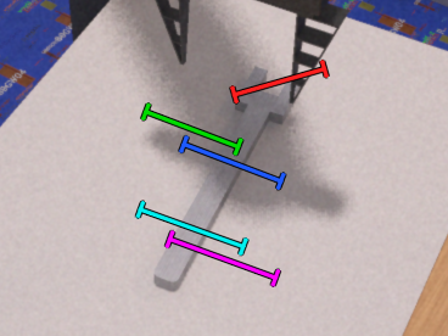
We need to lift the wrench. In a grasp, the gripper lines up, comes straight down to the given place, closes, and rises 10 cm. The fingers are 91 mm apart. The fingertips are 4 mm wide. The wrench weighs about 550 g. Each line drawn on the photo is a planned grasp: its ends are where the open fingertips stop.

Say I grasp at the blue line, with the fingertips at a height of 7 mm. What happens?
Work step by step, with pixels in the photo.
Open fingertips: (183, 144) and (280, 181)
Way in: clear.
The fingers overlap it by 5 mm from their tips.
Width at the pads: 20 mm
Once gripped, the pads press on it head-on.
Weight: about 550 g
Center of mass: (230, 162), 0 mm horizontally from the middle of where it's gripped
The pads can hold that.
Answer: It's held firmly, and lifts cleanly.
